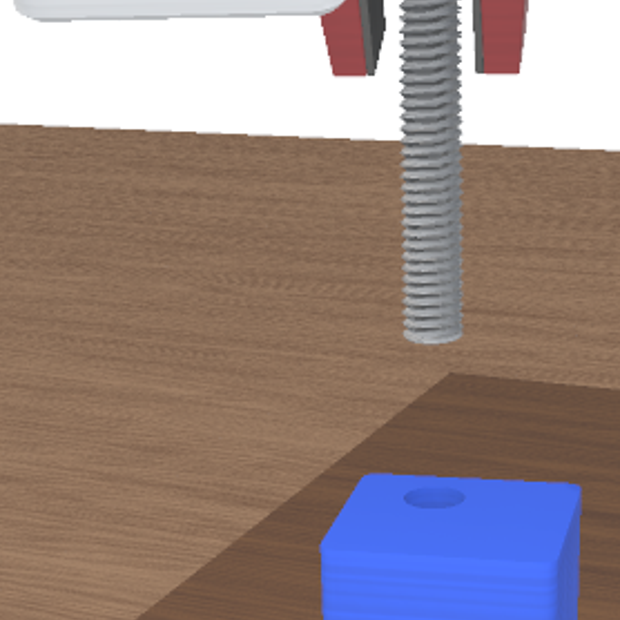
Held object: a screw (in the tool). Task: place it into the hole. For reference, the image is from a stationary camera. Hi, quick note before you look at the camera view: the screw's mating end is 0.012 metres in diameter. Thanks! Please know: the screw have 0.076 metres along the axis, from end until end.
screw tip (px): (433, 336)
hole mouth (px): (434, 497)
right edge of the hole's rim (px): (465, 497)
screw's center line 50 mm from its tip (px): (430, 74)
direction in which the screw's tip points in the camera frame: [0.05, 0.90, 0.43]
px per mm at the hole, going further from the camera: 1.8
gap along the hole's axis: 33.9 mm
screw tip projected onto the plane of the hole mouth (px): (434, 497)
